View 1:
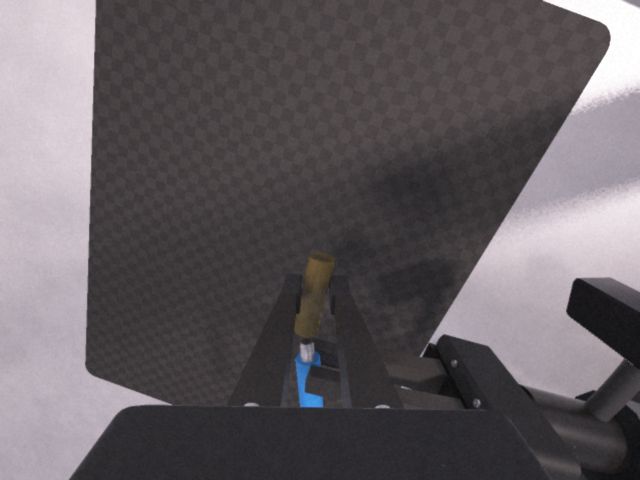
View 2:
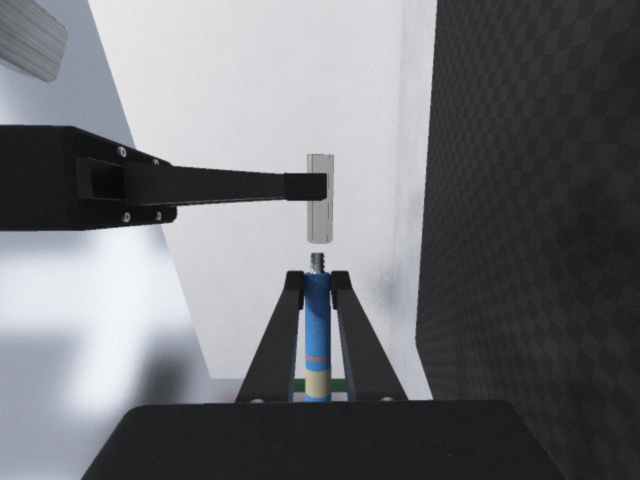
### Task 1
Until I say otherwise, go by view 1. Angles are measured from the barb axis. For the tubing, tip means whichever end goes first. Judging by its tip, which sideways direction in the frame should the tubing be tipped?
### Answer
Right
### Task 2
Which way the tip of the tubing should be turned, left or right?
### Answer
It should be turned to the right.
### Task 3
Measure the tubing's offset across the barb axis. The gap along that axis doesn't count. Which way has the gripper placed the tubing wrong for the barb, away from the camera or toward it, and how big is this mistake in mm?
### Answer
Away from the camera, 1.7 mm.
